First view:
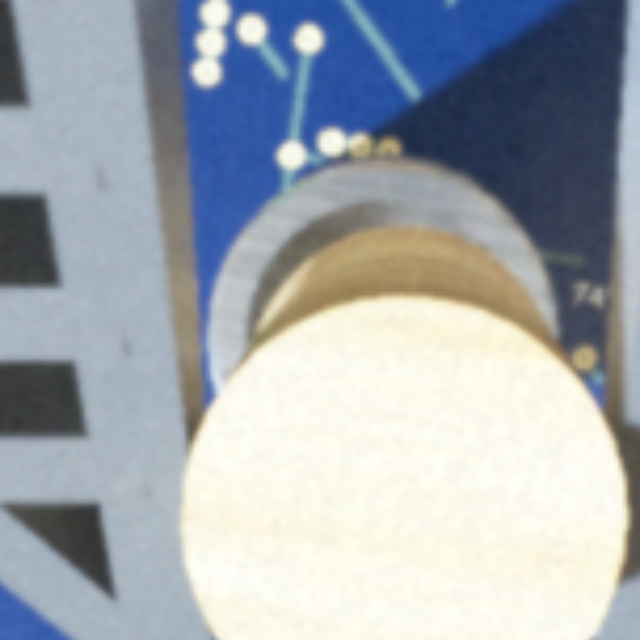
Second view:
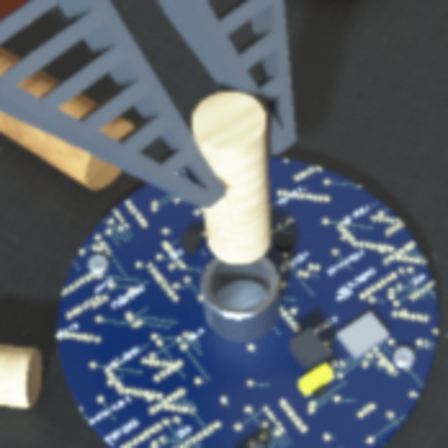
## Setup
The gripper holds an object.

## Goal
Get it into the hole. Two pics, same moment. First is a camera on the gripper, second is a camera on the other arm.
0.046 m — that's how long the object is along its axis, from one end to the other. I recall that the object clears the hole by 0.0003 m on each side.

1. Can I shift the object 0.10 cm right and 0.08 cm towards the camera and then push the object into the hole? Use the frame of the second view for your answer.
Not yet. That move goes the wrong way. Move the object 0.10 cm left and 0.08 cm towards the camera. Then push it straight in.
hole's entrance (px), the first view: (383, 340)
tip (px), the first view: (404, 379)
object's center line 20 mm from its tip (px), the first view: (404, 428)
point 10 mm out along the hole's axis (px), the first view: (381, 357)
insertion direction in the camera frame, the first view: [0.00, -0.20, 0.98]
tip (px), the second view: (239, 235)
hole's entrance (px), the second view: (240, 281)
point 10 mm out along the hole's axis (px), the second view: (238, 262)
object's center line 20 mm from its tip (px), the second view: (235, 189)
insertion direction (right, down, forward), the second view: [0.03, 0.49, 0.87]
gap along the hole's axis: 2.10 cm
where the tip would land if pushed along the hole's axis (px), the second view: (243, 278)
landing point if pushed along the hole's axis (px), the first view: (404, 340)
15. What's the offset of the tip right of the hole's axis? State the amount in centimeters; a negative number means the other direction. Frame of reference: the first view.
0.12
